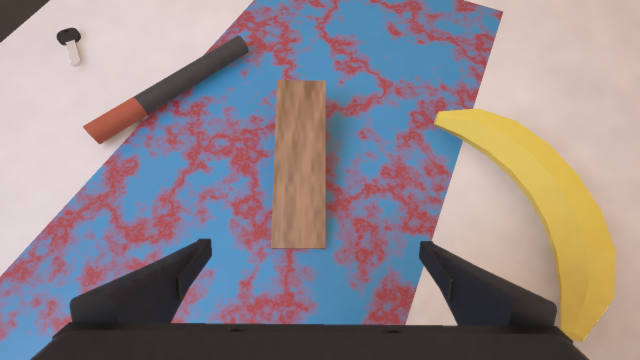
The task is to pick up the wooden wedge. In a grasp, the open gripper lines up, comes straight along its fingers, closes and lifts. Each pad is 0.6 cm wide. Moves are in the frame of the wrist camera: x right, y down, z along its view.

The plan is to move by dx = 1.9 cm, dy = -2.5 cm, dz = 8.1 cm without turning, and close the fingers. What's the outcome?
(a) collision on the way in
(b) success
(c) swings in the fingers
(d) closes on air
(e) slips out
a

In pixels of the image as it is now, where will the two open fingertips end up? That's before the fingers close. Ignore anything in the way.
(279, 185) and (409, 187)

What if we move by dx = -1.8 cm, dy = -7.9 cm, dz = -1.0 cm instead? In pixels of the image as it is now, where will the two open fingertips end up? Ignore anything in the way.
(157, 54) and (382, 58)

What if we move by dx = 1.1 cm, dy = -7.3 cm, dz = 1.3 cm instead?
(245, 86) and (434, 89)

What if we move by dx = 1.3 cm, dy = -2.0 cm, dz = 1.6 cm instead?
(249, 199) and (434, 202)

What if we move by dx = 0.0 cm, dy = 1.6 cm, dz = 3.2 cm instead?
(232, 265) and (400, 267)

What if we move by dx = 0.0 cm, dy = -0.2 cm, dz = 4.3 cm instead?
(238, 226) and (395, 228)

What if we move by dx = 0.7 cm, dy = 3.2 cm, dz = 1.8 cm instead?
(239, 304) and (422, 306)

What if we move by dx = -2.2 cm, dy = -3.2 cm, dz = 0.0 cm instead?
(162, 174) and (369, 176)

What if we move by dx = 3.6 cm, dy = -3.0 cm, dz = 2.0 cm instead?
(297, 178) and (477, 180)
